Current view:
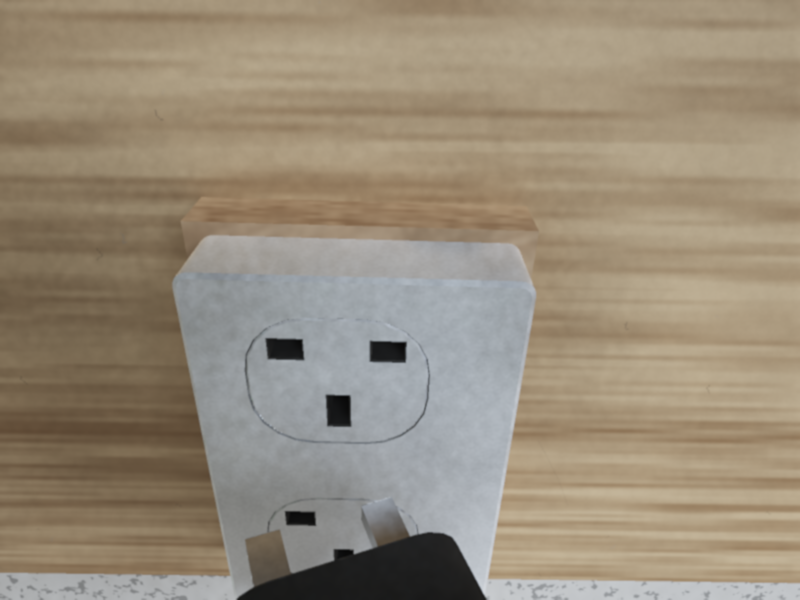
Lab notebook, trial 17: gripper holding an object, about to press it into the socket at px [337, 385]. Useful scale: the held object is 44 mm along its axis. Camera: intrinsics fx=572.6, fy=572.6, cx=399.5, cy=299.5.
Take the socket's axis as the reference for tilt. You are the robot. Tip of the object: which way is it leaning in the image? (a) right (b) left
b

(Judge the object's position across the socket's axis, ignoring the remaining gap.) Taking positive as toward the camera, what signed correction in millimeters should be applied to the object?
+20.2 mm

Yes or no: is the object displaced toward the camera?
No
